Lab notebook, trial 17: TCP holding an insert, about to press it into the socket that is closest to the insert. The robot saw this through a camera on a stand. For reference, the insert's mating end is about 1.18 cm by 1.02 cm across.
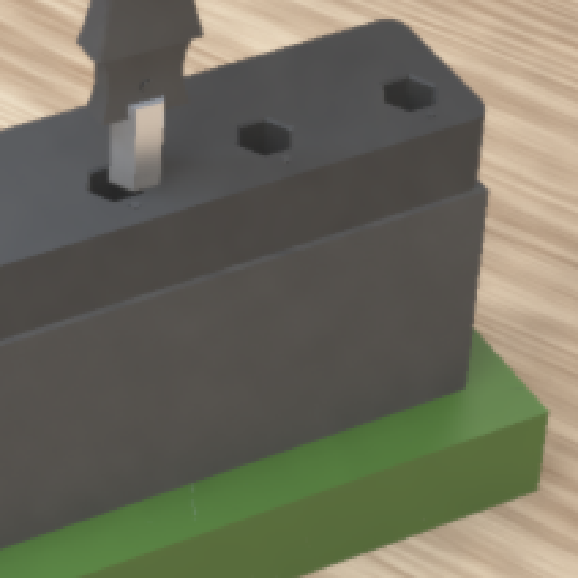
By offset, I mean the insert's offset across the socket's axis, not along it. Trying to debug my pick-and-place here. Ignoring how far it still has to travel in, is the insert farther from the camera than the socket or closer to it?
Farther
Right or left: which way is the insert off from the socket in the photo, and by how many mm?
Right, 4 mm
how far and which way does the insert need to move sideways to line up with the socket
4 mm left
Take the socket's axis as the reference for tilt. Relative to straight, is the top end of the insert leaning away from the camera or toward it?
It leans 2 degrees away from the camera.
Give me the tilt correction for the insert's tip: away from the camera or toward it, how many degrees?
Away from the camera, 2°
